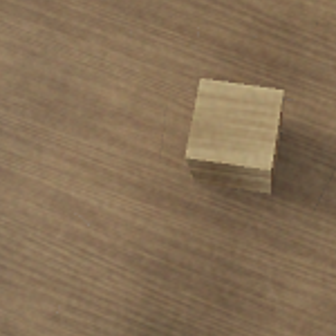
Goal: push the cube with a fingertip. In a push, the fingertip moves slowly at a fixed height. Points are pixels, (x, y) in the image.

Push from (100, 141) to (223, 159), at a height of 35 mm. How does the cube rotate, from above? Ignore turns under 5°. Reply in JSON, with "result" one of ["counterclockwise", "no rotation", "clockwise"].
{"result": "counterclockwise"}
